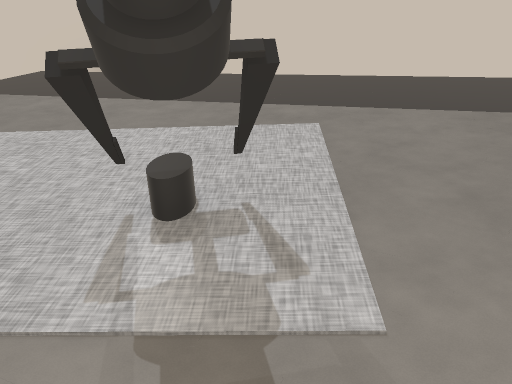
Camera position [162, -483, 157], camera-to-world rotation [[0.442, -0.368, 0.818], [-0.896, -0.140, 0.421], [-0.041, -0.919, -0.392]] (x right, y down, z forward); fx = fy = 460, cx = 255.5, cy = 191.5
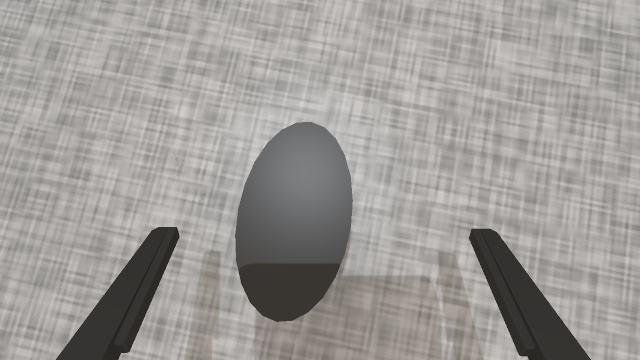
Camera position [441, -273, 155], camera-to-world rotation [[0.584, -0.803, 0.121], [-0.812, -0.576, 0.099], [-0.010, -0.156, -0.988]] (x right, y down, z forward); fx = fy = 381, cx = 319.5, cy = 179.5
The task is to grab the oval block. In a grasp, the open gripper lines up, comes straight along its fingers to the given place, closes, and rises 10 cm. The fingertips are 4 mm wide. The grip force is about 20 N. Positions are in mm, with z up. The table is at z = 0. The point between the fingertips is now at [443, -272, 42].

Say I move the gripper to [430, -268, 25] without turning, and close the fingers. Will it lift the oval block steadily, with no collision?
Yes.

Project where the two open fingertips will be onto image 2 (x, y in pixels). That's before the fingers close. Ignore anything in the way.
[162, 258] and [417, 260]

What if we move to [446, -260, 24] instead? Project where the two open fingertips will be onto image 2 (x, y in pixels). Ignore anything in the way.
[177, 204] and [424, 205]

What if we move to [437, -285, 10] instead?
[228, 266] and [457, 268]

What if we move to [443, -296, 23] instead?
[255, 274] and [509, 276]

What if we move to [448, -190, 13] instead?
[49, 99] and [267, 100]
